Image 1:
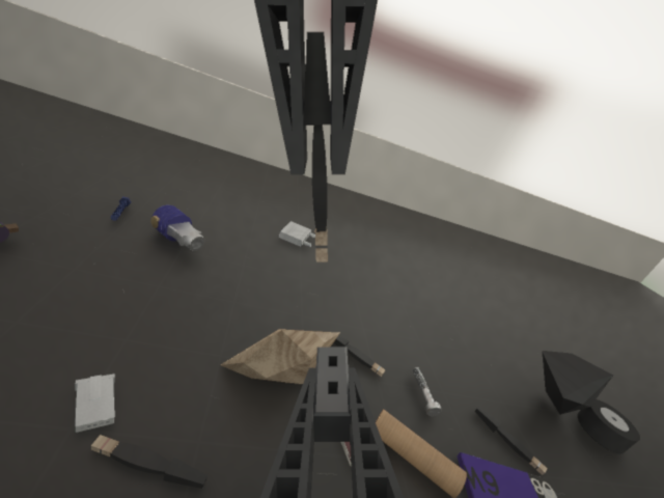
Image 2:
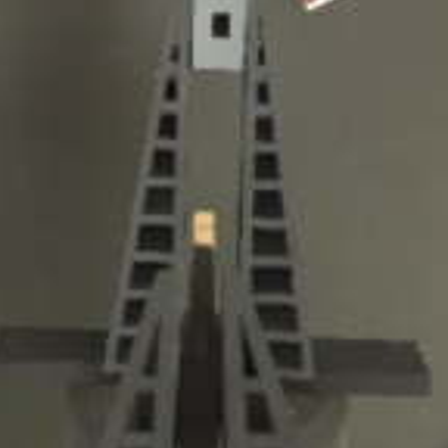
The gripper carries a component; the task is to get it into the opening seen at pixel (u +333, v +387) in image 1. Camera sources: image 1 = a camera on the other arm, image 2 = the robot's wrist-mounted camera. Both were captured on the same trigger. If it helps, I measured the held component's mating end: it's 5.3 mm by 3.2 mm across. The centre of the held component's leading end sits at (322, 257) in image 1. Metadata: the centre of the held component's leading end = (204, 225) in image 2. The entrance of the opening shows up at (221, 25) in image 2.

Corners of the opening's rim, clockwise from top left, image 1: (328, 381), (337, 381), (338, 394), (328, 394)
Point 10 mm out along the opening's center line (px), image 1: (333, 369)
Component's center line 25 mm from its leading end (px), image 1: (319, 169)
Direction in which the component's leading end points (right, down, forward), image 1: [0.01, 0.89, 0.45]
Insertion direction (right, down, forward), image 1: [0.00, 0.90, 0.44]
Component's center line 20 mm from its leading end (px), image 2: (202, 300)
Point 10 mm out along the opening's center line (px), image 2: (221, 42)
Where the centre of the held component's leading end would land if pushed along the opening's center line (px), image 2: (205, 68)
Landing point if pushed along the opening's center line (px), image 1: (324, 412)
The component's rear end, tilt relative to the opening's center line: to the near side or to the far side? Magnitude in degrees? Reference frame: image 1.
1° to the near side
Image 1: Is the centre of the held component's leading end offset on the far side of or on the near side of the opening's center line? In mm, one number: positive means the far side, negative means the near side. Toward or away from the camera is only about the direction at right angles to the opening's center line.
-11.1
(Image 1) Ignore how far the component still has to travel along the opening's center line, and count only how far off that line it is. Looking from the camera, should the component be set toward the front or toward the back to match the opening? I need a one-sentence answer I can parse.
It should be set toward the back.
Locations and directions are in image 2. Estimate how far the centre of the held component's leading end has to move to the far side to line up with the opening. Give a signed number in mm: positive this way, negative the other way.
-11.0
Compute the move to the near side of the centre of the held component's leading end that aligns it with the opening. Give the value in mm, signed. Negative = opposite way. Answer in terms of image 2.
11.0
